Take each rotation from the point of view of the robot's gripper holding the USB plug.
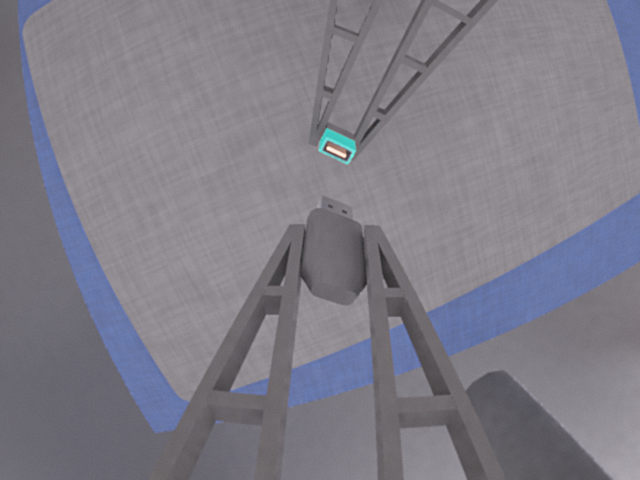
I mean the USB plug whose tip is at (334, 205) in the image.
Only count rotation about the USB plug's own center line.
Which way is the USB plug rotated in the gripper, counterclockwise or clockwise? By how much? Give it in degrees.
clockwise, 24°
